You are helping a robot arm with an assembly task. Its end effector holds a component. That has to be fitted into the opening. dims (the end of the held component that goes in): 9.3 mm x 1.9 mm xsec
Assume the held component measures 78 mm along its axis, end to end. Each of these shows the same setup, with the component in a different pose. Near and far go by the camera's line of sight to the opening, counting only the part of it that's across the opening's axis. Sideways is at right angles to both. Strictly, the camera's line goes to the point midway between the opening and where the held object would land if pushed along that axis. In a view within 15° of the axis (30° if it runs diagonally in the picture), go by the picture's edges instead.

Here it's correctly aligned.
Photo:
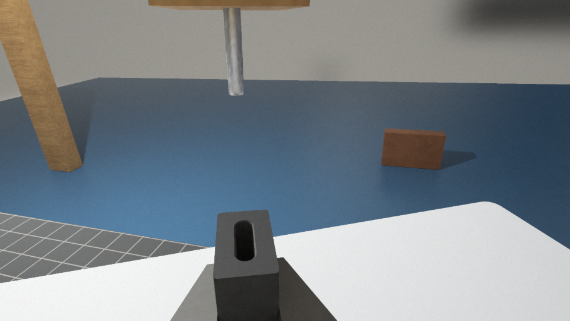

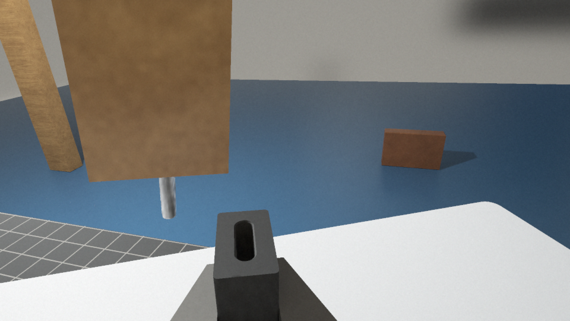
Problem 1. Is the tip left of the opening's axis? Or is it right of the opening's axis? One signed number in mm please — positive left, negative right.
11.2

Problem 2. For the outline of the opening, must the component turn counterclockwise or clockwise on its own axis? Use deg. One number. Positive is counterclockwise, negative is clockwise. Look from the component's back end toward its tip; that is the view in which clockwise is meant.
-9.3

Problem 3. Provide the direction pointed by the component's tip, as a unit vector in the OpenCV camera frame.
[-0.07, 0.91, 0.41]

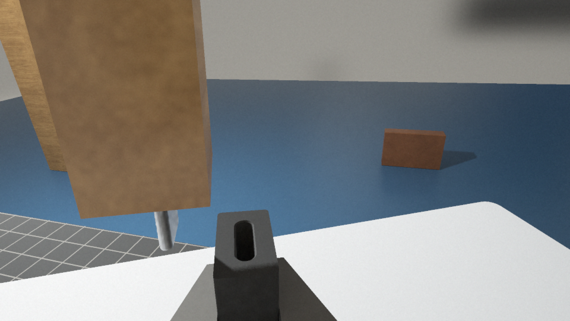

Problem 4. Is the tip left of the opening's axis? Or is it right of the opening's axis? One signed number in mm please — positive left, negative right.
11.9

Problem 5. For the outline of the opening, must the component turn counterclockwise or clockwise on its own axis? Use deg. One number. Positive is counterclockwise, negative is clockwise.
-2.9

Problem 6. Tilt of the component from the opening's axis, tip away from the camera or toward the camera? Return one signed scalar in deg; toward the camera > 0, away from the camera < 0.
4.5

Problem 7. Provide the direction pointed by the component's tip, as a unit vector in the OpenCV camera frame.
[0.01, 0.94, 0.35]

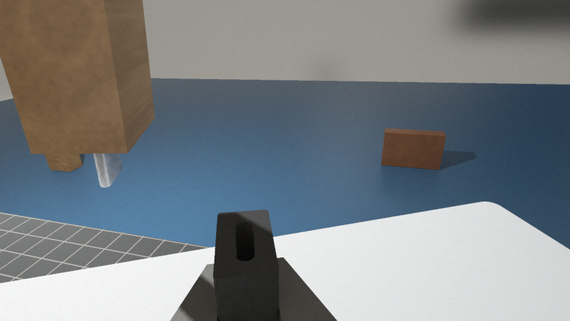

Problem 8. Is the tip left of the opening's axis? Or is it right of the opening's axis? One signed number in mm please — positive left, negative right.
21.4

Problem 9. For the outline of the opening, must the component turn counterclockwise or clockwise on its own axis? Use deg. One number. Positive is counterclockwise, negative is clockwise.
0.0

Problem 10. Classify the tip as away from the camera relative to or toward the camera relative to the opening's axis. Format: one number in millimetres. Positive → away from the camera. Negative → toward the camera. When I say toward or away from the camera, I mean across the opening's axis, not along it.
24.9

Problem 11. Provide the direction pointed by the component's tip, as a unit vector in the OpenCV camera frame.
[-0.05, 0.91, 0.41]

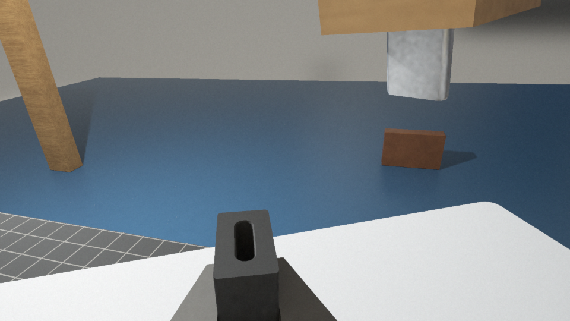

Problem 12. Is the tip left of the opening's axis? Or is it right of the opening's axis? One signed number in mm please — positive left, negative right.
-24.9

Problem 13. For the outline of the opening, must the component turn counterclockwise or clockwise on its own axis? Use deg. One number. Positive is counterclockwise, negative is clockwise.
-27.5

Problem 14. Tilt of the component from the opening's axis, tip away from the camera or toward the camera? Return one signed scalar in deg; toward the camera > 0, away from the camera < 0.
-2.4

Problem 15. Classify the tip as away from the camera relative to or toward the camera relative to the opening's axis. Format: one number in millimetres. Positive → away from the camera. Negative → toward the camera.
5.8

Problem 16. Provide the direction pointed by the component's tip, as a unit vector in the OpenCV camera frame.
[0.15, 0.89, 0.43]

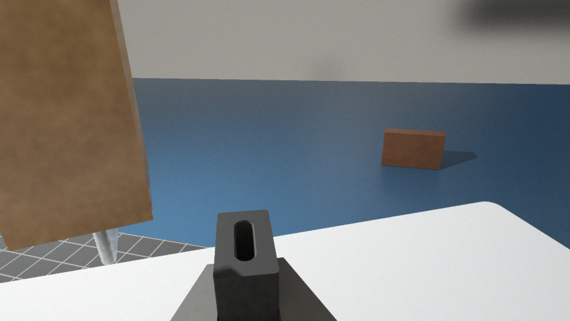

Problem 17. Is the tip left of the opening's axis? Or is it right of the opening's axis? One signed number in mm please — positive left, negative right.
20.7

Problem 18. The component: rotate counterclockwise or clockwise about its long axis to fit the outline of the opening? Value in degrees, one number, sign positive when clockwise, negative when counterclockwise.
15.0

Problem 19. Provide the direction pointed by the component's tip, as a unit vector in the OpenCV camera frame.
[0.01, 0.91, 0.42]

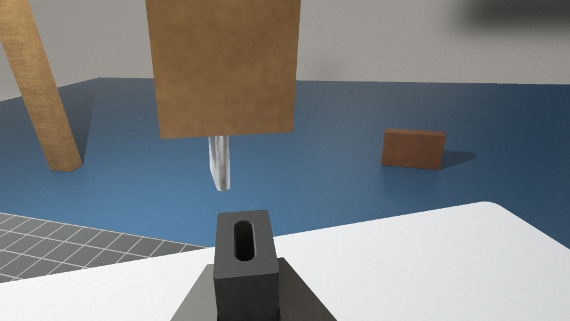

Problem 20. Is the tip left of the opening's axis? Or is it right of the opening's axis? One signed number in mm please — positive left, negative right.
3.3

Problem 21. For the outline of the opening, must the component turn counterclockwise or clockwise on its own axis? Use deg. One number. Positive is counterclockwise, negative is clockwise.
-10.7

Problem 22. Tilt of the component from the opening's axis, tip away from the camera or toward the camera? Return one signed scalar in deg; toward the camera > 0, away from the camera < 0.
3.9

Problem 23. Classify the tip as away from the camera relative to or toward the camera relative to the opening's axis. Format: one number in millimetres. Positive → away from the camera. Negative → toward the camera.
0.0

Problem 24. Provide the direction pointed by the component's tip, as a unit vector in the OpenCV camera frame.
[-0.03, 0.94, 0.35]

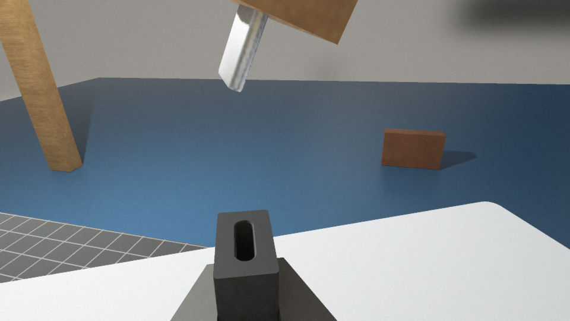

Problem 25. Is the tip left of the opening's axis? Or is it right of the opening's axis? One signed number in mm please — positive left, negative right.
0.9

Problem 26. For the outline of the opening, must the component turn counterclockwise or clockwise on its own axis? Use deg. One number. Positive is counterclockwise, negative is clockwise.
-12.5

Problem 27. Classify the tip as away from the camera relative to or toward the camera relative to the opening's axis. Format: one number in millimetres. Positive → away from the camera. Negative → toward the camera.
1.5

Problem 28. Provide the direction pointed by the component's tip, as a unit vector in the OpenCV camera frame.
[-0.37, 0.85, 0.36]
